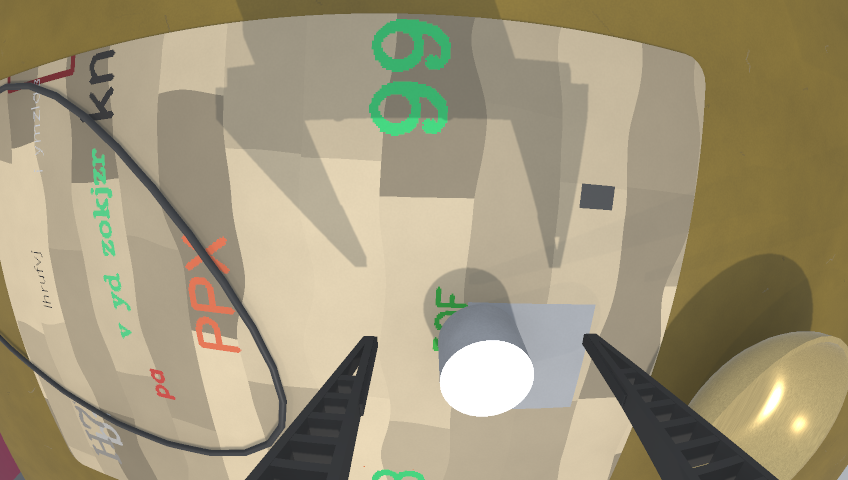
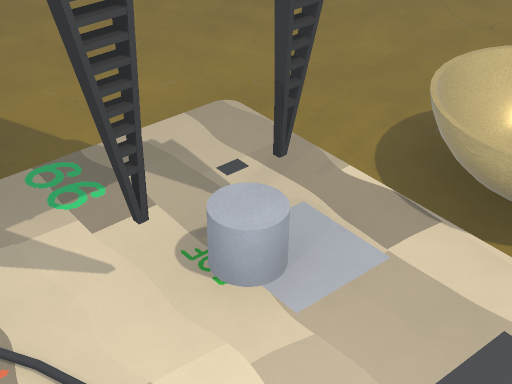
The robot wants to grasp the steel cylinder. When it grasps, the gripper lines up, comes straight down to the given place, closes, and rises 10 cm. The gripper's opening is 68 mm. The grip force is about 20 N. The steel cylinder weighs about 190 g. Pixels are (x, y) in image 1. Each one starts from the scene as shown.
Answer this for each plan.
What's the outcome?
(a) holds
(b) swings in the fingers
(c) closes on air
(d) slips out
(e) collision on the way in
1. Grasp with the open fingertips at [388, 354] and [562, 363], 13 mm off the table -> a
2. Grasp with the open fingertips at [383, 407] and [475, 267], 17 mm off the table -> c
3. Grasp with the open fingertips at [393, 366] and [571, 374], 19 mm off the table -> a
